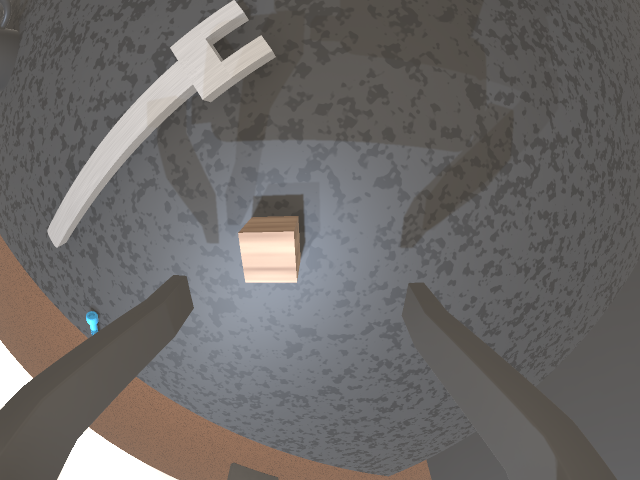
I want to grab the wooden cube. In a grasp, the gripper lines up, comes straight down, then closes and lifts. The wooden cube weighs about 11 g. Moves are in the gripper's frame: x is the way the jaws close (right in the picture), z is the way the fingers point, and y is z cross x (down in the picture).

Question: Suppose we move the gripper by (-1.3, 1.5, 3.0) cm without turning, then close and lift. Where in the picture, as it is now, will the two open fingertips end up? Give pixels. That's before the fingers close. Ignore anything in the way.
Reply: (196, 286) and (365, 293)

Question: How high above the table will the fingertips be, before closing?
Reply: 1.3 cm

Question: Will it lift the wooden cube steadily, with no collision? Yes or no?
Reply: No
